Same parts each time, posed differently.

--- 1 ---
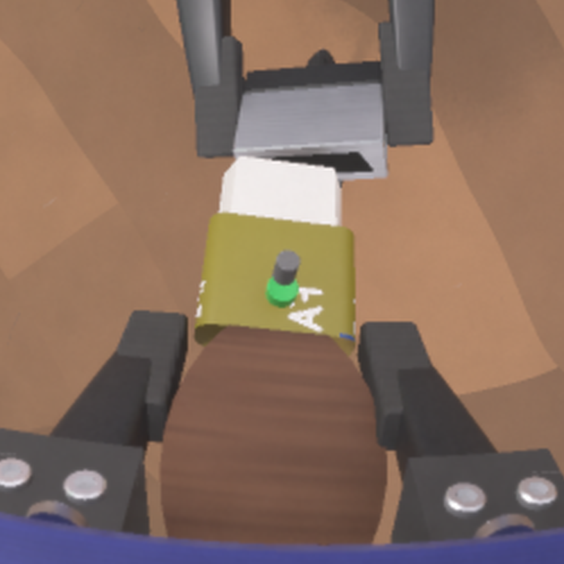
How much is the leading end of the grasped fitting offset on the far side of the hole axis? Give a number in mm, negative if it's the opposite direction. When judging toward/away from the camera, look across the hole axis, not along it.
-1.6

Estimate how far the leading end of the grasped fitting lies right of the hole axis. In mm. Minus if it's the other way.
-5.0

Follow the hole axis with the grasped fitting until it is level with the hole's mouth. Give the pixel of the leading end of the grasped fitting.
(286, 157)

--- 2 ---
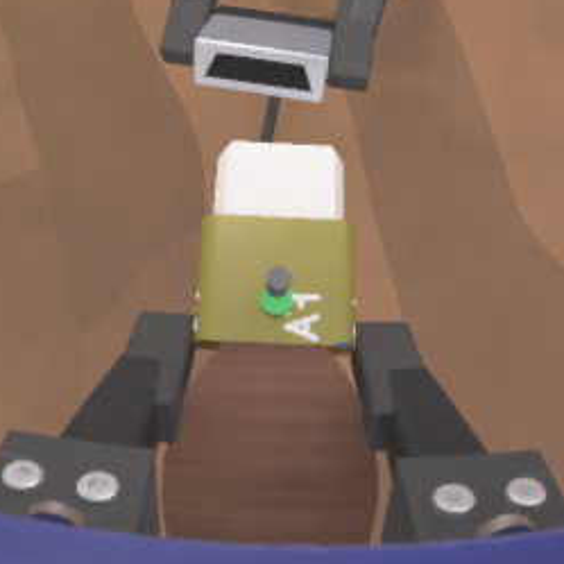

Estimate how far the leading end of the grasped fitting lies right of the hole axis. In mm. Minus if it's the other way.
9.1

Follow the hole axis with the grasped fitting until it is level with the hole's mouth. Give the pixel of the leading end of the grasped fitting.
(299, 81)

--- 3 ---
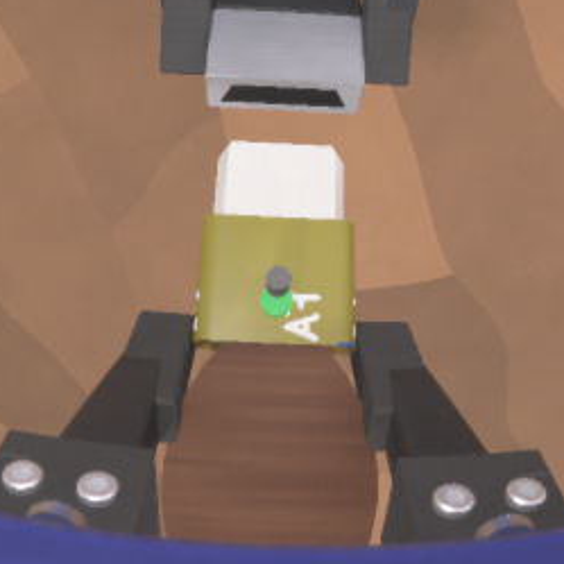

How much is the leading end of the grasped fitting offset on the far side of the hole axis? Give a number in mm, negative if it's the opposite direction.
0.0

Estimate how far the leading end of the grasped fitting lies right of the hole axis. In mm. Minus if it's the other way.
0.0

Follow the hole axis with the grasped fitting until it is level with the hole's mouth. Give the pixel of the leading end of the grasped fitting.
(283, 96)

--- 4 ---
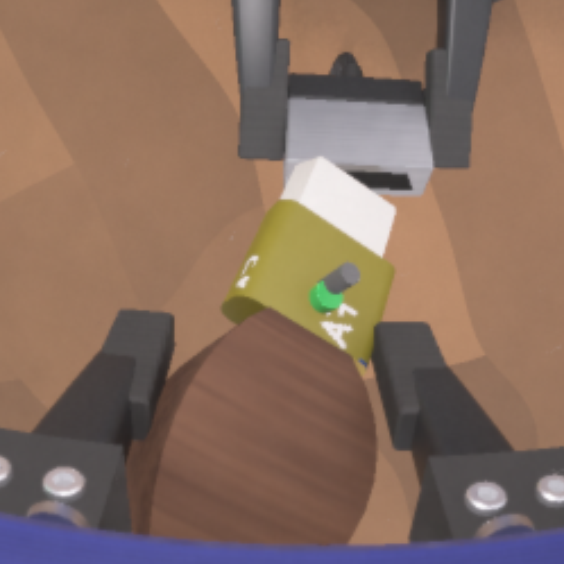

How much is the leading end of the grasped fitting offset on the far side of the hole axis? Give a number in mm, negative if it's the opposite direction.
-3.1

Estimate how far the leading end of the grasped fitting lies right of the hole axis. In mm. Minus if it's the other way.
-1.2

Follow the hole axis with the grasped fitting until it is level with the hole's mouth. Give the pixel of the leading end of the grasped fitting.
(350, 171)

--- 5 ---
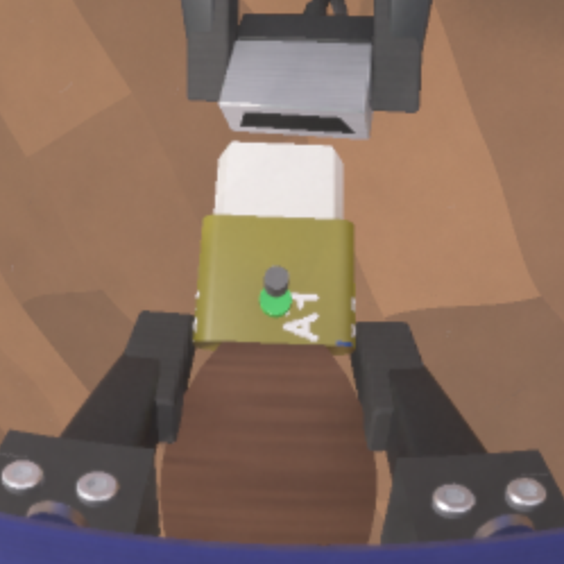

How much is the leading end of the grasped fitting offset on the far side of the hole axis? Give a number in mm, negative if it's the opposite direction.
-8.3

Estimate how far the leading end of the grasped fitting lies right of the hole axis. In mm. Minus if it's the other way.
-1.3

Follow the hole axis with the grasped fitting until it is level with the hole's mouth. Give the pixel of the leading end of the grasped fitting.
(291, 100)

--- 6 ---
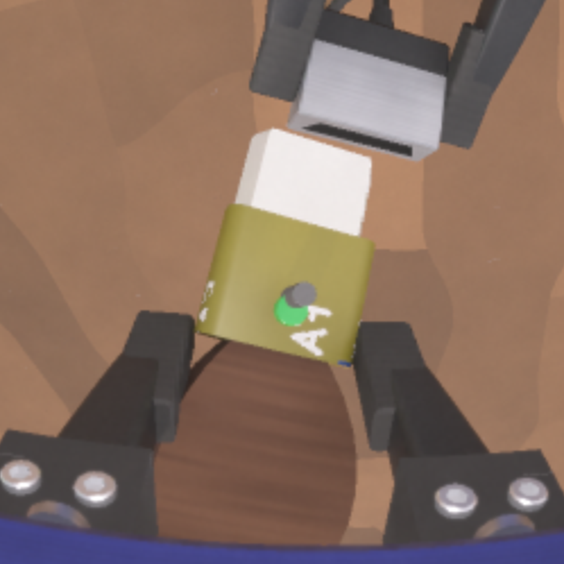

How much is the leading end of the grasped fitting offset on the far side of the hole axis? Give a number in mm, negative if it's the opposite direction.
-15.5

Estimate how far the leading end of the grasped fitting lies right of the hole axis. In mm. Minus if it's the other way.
-7.7

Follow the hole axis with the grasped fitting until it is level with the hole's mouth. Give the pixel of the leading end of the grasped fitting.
(326, 104)

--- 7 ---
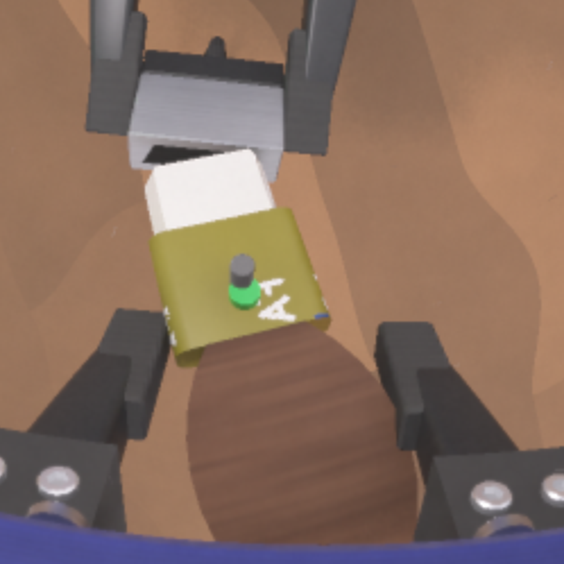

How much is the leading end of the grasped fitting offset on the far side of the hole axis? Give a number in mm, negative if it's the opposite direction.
-2.8

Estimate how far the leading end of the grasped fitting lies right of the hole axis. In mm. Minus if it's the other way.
-0.2

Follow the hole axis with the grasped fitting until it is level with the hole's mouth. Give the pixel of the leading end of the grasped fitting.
(204, 150)

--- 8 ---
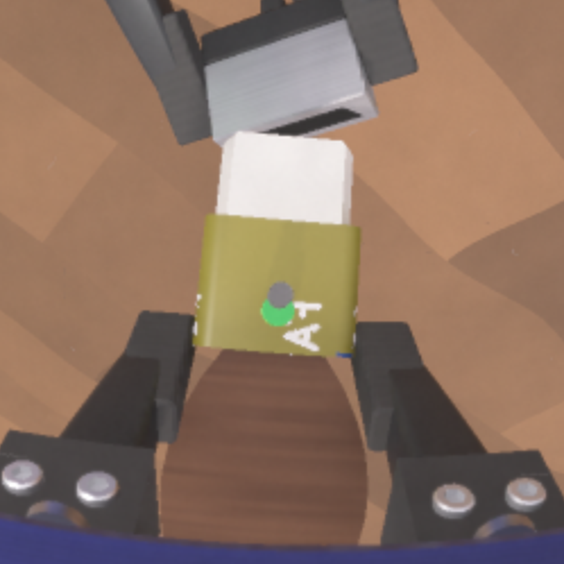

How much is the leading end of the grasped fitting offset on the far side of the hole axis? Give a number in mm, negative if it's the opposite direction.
-6.1

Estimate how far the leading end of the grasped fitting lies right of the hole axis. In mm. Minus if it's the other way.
-1.7

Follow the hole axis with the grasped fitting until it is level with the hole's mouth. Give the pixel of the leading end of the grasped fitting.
(285, 116)
